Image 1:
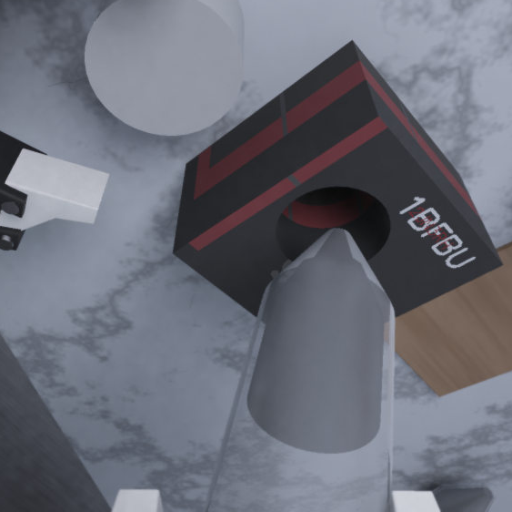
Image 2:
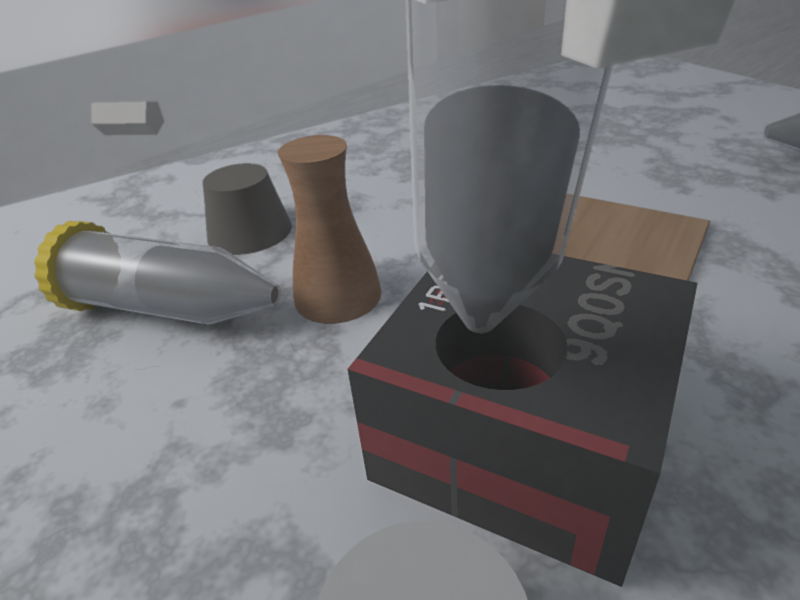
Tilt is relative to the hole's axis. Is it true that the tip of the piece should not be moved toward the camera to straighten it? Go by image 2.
No
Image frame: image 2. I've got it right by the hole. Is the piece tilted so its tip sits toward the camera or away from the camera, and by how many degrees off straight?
Tip away from the camera, 13°
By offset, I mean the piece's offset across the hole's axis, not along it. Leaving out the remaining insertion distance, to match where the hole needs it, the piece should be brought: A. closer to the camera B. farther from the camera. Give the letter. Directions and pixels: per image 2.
B
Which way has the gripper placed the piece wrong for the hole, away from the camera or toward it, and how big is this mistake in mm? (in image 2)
Toward the camera, 3.0 mm.
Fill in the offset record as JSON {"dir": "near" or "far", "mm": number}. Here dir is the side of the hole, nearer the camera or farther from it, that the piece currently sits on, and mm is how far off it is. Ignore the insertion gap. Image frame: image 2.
{"dir": "near", "mm": 3.0}
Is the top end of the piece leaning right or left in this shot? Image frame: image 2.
Right.
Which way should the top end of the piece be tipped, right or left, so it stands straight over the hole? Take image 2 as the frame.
It should be tipped left.
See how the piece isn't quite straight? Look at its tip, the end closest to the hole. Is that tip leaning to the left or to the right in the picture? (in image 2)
Left
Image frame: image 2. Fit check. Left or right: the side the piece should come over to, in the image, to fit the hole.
Right
